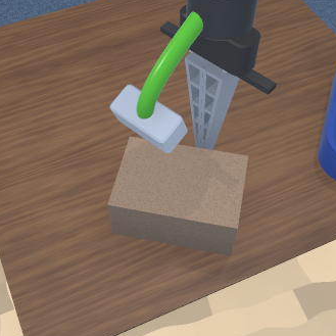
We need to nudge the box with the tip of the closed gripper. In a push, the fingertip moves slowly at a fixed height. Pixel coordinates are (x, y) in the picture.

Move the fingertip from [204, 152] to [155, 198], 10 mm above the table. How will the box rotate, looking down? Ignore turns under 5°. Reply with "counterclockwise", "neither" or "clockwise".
counterclockwise
